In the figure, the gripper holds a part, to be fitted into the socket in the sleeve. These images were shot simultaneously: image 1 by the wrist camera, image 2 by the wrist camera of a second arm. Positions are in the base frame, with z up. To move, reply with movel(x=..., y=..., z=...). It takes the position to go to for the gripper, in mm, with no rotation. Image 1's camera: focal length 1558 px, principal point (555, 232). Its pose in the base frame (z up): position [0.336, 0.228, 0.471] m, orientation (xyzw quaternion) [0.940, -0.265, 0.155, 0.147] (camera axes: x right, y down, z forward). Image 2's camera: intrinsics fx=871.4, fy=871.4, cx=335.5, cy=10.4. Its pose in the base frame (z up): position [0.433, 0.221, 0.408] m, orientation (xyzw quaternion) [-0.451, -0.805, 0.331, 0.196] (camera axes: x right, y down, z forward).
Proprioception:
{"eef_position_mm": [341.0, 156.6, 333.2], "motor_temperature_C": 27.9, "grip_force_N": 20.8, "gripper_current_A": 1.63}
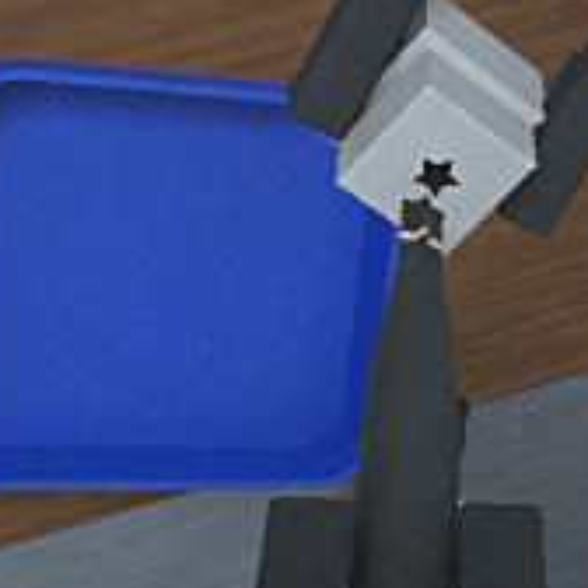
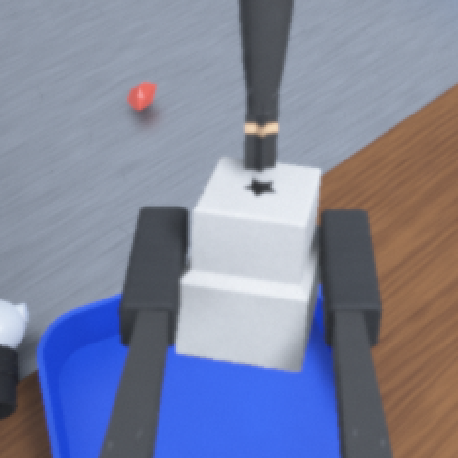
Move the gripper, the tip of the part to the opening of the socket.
movel(x=344.7, y=159.6, z=334.3)

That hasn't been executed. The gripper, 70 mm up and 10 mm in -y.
movel(x=341.0, y=146.6, z=403.2)

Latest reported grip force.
20.8 N
